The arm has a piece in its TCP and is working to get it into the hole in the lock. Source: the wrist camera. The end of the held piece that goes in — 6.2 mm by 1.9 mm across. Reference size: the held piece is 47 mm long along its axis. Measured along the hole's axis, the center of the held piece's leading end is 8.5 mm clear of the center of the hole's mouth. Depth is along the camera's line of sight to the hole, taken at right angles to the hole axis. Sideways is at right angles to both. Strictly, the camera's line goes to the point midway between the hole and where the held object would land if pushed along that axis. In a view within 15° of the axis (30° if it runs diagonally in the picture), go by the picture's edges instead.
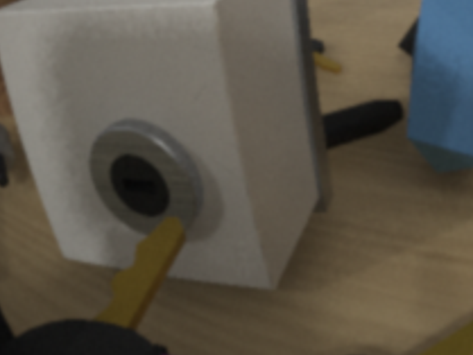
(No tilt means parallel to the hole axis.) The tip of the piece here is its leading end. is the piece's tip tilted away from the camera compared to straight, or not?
yes

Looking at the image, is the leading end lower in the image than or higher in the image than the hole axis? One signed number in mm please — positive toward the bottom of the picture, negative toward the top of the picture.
7.8

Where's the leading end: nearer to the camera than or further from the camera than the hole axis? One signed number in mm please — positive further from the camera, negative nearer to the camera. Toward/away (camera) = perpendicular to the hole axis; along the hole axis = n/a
-8.2

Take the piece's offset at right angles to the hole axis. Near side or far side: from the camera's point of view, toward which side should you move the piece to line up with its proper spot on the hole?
Far side
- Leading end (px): [173, 222]
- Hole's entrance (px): [139, 186]
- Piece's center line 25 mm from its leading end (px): [105, 333]
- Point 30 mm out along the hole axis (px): [37, 296]
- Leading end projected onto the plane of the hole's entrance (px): [196, 193]
